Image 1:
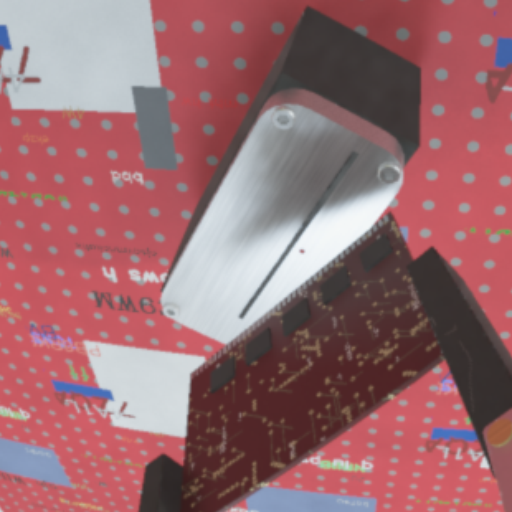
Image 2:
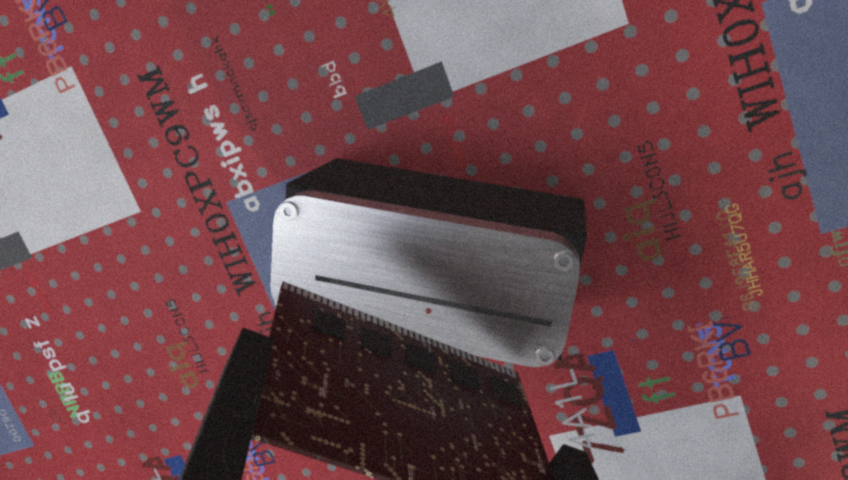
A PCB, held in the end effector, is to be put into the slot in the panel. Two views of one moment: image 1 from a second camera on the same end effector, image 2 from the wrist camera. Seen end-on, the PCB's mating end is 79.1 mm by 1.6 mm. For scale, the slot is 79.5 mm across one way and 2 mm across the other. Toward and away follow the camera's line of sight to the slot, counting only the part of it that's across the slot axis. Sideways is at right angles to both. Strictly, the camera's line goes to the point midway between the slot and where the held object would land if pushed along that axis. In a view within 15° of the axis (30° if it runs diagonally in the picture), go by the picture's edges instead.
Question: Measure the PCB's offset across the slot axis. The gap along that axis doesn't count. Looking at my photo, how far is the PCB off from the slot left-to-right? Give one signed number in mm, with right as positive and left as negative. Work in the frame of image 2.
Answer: -2.2 mm
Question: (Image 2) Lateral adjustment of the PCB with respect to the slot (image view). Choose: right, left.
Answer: Right
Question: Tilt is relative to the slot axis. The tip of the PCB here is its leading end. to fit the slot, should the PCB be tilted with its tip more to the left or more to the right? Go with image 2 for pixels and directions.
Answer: right
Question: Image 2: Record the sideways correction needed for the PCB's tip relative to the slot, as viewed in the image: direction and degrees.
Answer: Right, 18°
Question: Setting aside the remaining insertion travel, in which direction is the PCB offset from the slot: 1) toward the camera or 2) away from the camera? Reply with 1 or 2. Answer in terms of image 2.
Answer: 2
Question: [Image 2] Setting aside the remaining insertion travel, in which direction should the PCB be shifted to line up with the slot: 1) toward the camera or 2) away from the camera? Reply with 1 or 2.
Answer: 1
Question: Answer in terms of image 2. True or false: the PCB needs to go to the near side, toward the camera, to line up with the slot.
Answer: True
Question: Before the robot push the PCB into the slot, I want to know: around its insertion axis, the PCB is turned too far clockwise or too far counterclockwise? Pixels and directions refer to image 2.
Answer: Too far clockwise
